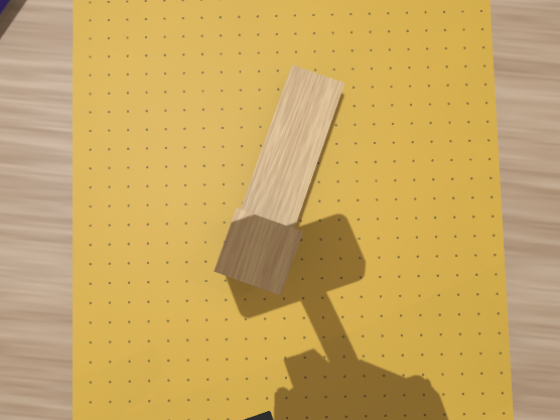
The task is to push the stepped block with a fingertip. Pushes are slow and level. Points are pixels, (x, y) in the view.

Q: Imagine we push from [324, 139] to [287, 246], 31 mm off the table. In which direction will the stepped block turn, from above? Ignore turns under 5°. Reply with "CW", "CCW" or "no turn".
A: CW
